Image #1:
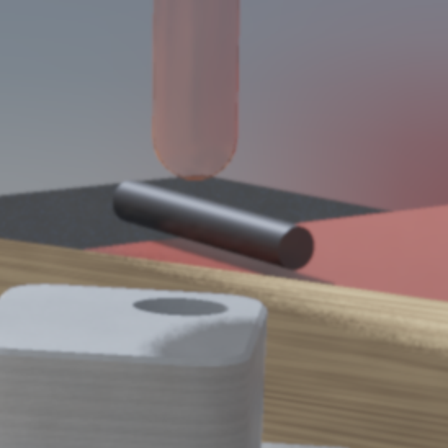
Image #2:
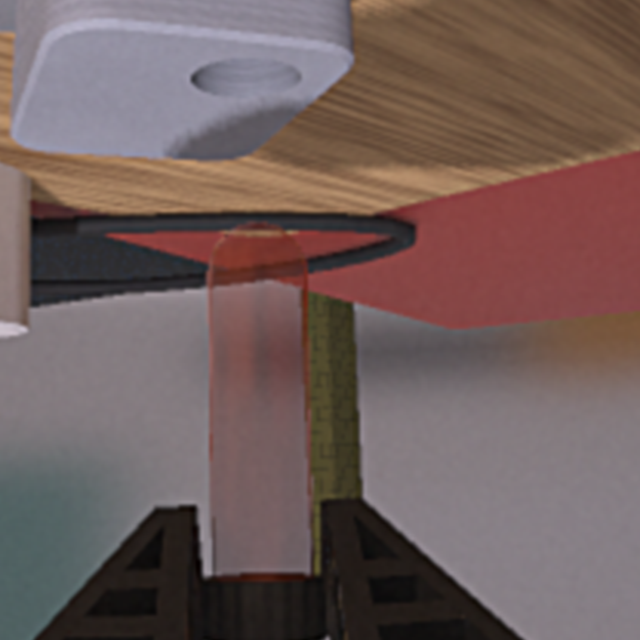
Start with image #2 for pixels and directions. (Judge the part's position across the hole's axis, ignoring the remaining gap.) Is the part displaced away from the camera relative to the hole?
Yes
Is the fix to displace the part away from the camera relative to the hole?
No
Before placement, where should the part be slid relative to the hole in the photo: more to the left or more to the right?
It should be slid more to the left.
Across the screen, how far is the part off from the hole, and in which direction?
1.1 mm to the right
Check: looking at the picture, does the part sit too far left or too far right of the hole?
Too far right
